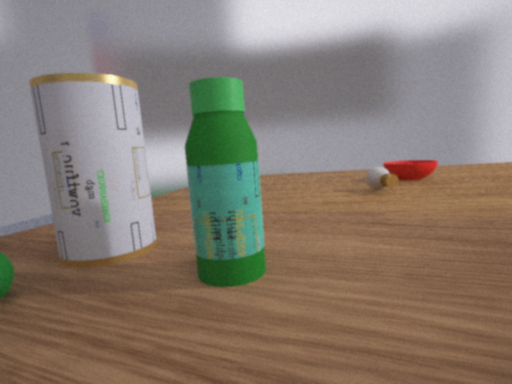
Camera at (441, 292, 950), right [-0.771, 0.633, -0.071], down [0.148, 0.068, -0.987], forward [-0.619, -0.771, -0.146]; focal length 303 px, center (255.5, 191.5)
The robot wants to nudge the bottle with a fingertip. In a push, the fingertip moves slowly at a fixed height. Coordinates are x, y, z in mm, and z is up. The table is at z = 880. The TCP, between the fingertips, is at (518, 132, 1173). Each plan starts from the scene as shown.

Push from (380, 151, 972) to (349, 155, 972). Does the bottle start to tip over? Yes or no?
Yes

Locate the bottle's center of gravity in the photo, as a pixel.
(225, 191)

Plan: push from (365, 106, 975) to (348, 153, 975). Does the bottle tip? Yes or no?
Yes
